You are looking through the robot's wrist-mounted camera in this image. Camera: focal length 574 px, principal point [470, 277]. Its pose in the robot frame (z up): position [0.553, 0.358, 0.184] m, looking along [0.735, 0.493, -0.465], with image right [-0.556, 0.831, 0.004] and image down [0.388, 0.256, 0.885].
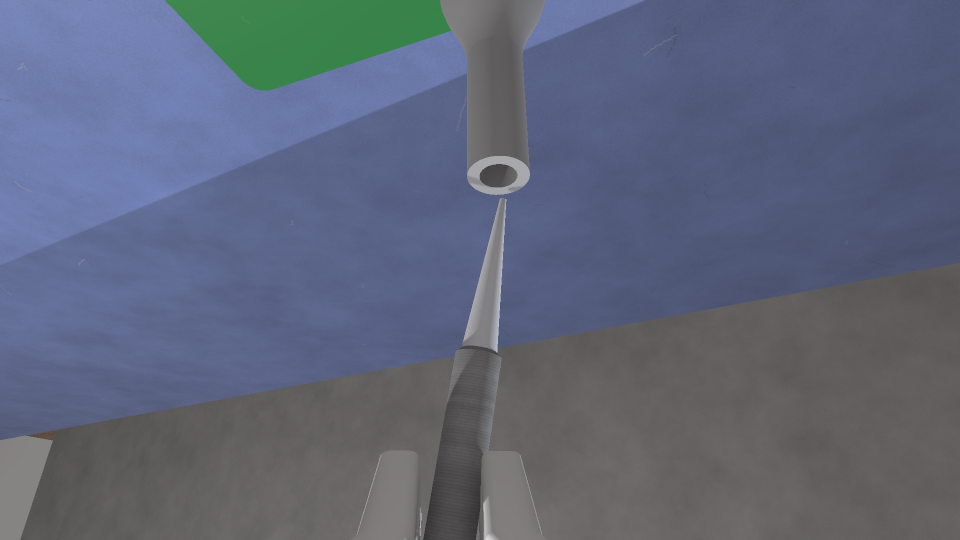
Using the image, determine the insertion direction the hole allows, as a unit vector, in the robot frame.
[0.00, 0.00, -1.00]
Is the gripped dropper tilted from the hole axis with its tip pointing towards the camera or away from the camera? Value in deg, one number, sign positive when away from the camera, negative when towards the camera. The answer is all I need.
-6
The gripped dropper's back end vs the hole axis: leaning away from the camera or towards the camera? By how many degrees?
away, 6°
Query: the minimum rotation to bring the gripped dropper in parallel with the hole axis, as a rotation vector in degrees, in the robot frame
[-4, -10, 0]
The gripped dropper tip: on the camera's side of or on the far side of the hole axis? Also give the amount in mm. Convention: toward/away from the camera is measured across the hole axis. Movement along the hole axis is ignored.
far side, 5 mm
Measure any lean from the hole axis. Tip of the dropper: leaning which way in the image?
Right
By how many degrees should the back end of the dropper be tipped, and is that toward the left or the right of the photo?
10°, toward the right.
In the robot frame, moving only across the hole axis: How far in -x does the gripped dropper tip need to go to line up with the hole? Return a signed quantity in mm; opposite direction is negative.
+4
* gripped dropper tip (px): [503, 199]
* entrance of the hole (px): [498, 176]
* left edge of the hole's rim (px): [479, 177]
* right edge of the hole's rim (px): [517, 175]
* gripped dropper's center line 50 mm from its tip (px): [467, 424]
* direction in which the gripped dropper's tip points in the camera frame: [0.16, -0.92, 0.36]
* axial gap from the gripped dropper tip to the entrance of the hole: 3 mm
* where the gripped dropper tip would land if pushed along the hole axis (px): [502, 189]
